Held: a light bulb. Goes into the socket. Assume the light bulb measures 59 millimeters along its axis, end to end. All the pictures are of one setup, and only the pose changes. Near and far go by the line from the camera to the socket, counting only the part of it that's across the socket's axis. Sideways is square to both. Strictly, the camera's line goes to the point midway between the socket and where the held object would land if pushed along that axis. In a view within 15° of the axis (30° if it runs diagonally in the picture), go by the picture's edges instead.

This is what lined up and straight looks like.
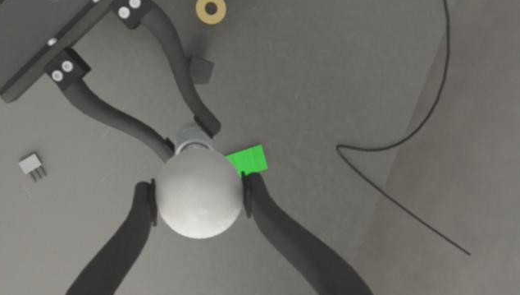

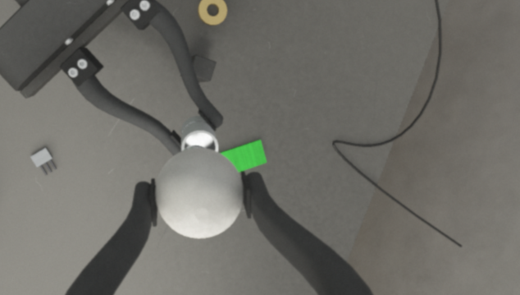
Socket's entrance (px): (199, 148)
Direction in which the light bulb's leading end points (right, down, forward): [-0.02, -0.25, 0.97]

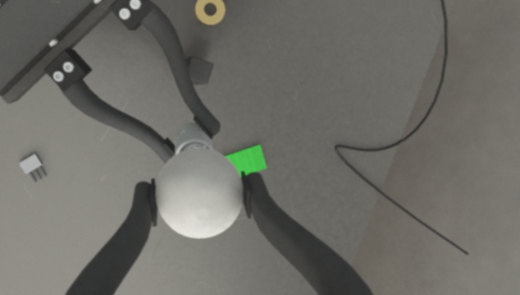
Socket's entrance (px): (195, 158)
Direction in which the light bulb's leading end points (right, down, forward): [-0.02, -0.25, 0.97]

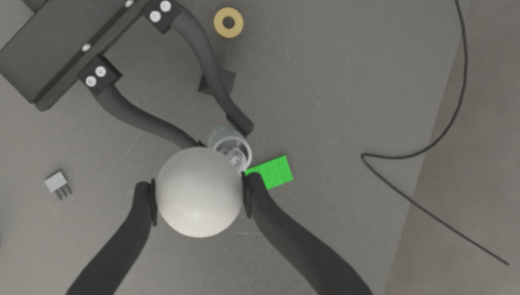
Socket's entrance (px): (231, 156)
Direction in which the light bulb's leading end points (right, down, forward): [0.48, -0.22, 0.85]

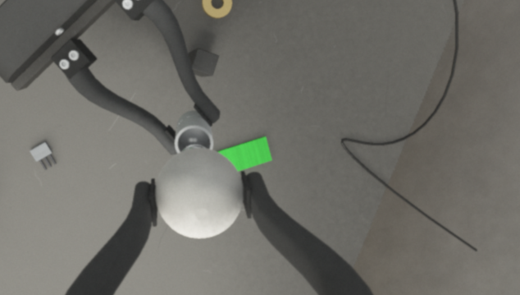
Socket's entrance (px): (194, 143)
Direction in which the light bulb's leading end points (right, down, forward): [-0.02, -0.25, 0.97]
